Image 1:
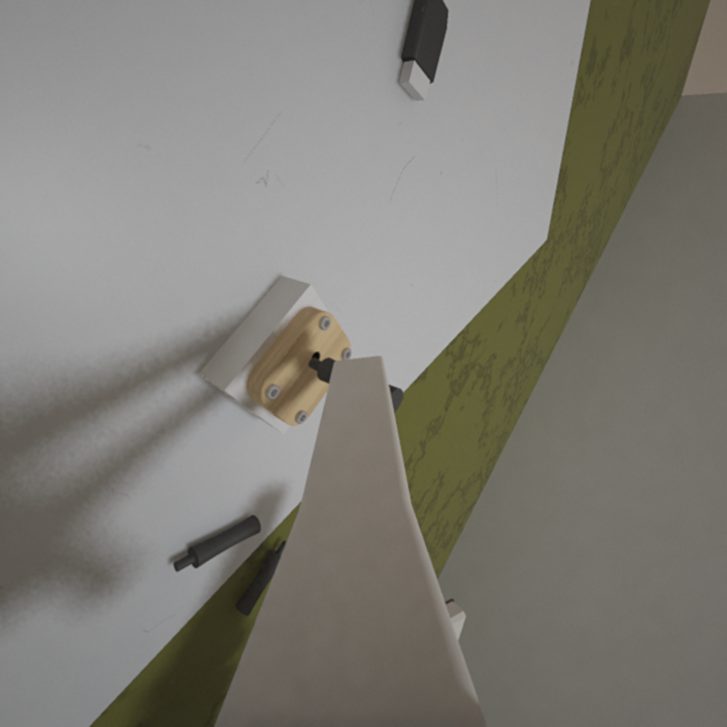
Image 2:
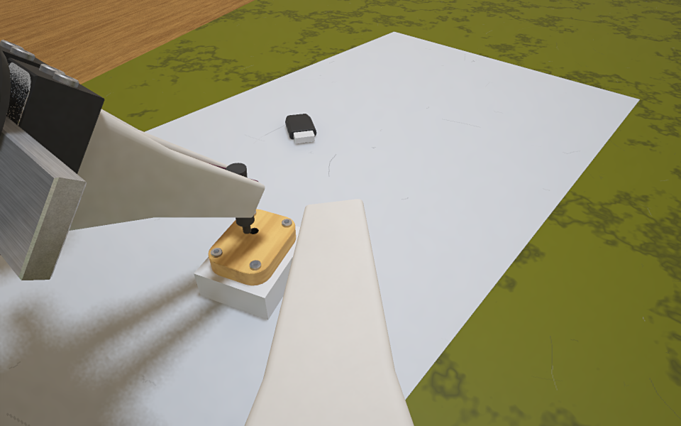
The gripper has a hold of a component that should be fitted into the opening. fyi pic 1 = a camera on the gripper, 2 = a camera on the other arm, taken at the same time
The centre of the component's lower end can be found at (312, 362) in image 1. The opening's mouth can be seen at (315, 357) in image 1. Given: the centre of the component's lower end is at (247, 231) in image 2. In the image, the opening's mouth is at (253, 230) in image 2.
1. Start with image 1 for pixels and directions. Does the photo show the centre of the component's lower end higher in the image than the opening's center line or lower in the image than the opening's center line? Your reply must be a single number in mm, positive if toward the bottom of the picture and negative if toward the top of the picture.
2.5
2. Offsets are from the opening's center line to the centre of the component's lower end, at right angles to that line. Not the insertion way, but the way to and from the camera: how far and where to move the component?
2.7 mm farther from the camera
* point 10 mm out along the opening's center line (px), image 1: (334, 365)
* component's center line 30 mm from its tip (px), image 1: (373, 391)
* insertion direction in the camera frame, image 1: [-0.77, -0.32, 0.55]
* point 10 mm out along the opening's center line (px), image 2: (251, 216)
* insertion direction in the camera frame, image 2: [-0.01, 0.76, 0.65]
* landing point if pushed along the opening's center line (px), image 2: (247, 233)
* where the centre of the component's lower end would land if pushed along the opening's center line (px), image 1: (309, 361)
